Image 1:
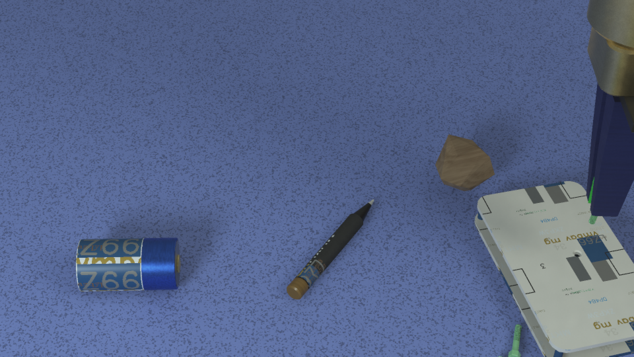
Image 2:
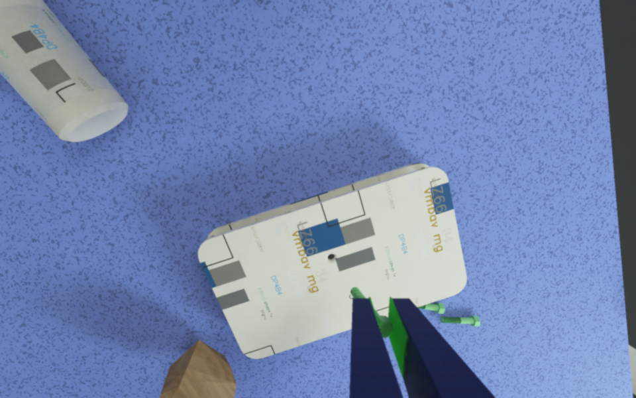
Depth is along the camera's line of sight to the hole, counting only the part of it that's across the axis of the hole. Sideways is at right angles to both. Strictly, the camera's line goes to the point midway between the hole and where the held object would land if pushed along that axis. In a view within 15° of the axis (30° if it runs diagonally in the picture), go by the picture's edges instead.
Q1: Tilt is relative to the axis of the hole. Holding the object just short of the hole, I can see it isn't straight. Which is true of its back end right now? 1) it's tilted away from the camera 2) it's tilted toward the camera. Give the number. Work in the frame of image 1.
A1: 2

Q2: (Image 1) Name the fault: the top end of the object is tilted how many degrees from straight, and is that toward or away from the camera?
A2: 11.0 degrees toward the camera

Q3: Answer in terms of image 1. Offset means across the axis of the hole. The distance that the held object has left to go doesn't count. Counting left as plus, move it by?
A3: 3.1 mm

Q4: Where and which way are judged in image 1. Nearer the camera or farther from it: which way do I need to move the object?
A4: Farther from it.

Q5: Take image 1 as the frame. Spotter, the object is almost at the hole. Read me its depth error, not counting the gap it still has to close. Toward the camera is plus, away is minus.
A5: +4.3 mm

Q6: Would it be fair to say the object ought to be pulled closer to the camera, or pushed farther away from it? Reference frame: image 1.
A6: pushed
